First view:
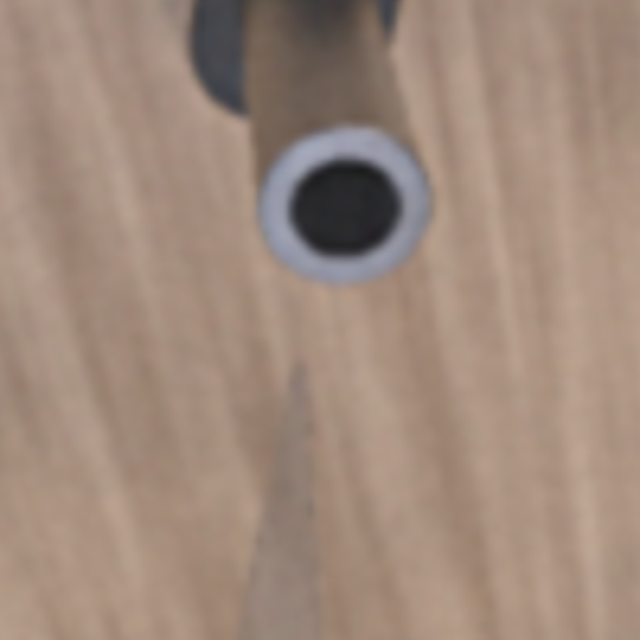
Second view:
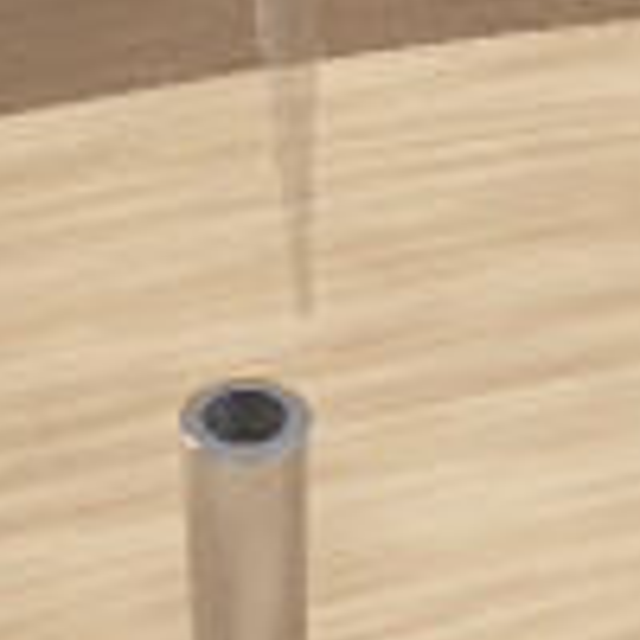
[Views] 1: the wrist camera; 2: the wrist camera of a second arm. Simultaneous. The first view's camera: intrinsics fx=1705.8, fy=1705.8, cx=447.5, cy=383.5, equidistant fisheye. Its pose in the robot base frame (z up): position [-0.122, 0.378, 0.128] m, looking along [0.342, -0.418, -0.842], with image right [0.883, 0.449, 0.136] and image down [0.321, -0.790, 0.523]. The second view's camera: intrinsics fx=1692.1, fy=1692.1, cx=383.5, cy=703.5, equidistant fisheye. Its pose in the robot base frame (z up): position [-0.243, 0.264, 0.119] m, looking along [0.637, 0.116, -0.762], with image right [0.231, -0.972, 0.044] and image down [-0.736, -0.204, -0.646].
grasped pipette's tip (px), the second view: (303, 317)
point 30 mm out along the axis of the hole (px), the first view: (374, 361)
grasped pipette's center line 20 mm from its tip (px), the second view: (296, 191)
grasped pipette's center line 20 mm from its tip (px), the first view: (291, 481)

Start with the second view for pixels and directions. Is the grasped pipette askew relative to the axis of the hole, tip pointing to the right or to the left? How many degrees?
3° right

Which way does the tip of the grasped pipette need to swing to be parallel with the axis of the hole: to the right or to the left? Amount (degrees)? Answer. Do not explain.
3° left
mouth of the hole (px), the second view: (245, 416)
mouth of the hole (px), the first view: (345, 209)

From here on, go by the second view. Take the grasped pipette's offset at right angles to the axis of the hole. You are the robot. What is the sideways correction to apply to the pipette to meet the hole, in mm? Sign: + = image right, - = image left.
-7 mm

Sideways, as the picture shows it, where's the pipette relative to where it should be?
Too far right
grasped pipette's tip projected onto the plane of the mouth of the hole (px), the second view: (302, 440)
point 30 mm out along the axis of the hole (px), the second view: (243, 229)
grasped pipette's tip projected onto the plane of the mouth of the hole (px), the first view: (287, 269)
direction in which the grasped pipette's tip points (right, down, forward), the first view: [-0.04, -0.46, 0.89]

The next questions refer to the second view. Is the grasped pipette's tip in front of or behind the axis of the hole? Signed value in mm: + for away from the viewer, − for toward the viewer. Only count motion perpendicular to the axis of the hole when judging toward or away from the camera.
-5

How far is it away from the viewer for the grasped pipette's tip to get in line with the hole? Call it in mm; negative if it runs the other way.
5
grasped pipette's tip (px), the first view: (299, 370)

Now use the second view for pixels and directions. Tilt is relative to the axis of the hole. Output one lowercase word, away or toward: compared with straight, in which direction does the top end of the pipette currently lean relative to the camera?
toward
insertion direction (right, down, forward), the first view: [-0.14, -0.52, 0.84]
